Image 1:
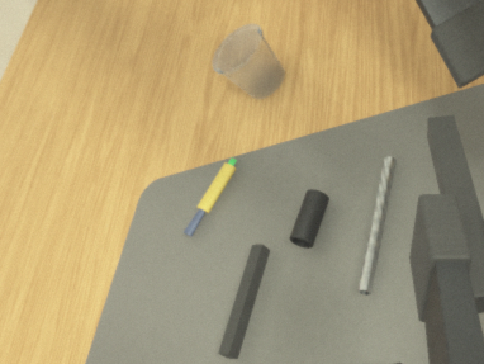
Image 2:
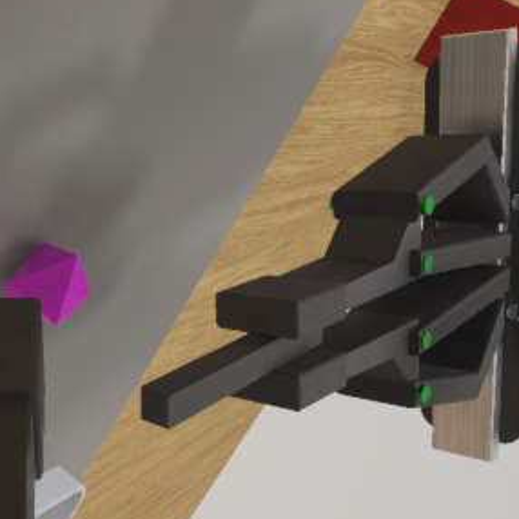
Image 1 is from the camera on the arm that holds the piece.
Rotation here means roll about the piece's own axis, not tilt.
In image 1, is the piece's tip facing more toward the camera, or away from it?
away
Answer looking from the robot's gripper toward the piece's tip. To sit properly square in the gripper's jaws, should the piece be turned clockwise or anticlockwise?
clockwise
